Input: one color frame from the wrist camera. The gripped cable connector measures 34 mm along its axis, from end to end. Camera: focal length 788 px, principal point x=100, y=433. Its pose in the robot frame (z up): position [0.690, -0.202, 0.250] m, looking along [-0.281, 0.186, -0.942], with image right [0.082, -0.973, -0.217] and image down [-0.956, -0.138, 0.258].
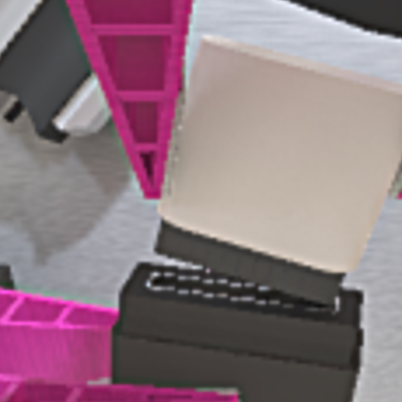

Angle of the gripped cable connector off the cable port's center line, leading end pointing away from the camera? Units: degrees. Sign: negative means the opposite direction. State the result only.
-3
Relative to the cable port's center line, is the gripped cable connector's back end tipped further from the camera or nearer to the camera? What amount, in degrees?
3 degrees further
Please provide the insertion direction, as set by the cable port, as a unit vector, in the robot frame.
[-0.93, 0.00, -0.36]
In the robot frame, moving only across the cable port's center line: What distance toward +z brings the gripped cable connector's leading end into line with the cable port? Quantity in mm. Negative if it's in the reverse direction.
0.0
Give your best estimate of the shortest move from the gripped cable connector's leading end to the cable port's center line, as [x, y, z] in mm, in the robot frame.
[0.0, 0.0, 0.0]
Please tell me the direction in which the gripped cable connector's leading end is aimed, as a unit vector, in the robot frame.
[-0.94, 0.18, -0.29]
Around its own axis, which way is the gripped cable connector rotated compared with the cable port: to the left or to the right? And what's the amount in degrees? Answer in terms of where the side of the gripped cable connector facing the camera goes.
0 degrees
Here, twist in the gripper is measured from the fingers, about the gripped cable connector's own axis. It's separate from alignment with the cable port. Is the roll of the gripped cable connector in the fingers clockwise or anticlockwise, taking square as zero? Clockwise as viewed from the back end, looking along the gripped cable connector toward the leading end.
clockwise
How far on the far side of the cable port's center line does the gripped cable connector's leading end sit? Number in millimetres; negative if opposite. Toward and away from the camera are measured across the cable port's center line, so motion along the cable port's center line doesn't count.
0.0
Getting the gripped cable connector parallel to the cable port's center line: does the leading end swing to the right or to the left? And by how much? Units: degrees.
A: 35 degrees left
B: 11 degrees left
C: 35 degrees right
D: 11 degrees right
D
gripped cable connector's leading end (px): x=243, y=275
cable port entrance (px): x=241, y=291
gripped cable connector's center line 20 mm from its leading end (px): x=280, y=161
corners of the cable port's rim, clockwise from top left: x=155, y=274, x=336, y=297, x=334, y=310, x=148, y=286
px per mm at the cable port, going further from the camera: 2.6
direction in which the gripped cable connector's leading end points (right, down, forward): [-0.19, 0.80, 0.57]
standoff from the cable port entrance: 3.1 mm
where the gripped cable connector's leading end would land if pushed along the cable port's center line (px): x=241, y=291
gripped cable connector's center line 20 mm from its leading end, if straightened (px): x=256, y=160
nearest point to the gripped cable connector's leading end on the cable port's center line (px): x=243, y=275
